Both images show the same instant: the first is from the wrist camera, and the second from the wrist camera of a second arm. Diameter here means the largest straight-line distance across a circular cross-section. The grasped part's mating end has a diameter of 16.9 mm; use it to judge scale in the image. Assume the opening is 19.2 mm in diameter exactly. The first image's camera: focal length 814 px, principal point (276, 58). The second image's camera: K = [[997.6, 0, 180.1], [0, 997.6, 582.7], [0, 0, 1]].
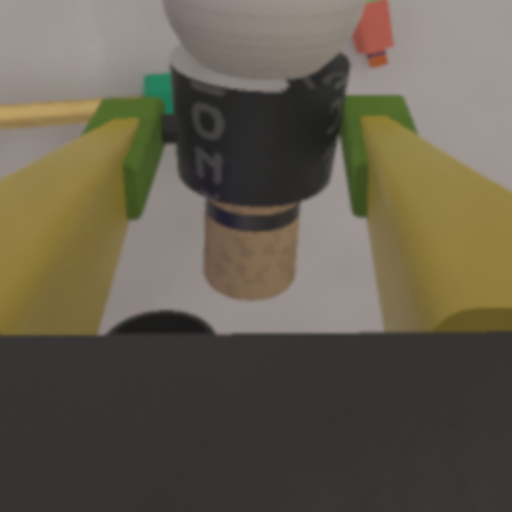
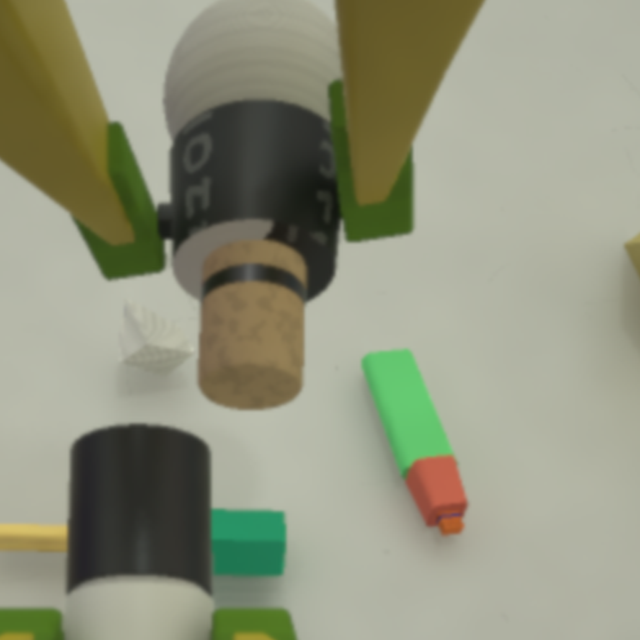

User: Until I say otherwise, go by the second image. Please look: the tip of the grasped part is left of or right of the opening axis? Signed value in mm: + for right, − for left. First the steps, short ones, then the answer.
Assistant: Leading end at (249, 388), opening at (140, 454)
Gap along the axis ≈ 11.8 mm
Pushed straight in, it lands at (251, 457)
Its miss has a component of 110.6 px right
Scale that way ≈ 6.48 px/mm
Offset = 110.6 / 6.48 = 17.1 mm
Answer: +17.1
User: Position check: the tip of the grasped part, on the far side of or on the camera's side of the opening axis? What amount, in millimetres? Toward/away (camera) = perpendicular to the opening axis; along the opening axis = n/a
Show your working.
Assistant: The second image: leading end at (249, 388), opening at (140, 454)
The first image: leading end at (249, 274), opening at (158, 346)
Let g be the gap along the axis, d the offset away from the second image's camera, and s the offset to the right in the second image
s ≈ 17.1 mm
In the second image it looks 10.6 mm out along the axis: 0.92 g - 0.4 d + 0.02 s = 10.6
In the first image it looks 10.7 mm out along the axis: 0.79 g + 0.61 d + 0.02 s = 10.7
Solving: g = 11.9 mm, d = 1.6 mm
Answer: 1.6 mm to the far side
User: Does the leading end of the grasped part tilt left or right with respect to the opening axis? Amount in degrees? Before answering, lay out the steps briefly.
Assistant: Leading end at (249, 388)
50 mm back along its center line: (258, 123)
If it were straight, that would be at (244, 126)
The difference has a component of 14.2 px right
At about 5.82 px/mm, that's 14.2 / 5.82 = 2.4 mm
Its back end leans asin(2.4 / 50) = 3° that way, so its leading end points left
Answer: 3° left
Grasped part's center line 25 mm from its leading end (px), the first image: (255, 150)
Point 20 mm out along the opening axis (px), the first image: (153, 249)
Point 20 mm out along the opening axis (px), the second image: (142, 338)
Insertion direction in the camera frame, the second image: [0.00, 0.96, -0.28]
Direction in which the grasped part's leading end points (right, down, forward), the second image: [-0.05, 0.96, -0.27]
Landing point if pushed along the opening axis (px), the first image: (249, 329)
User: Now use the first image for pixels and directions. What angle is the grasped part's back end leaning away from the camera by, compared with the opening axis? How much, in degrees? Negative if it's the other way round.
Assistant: -1
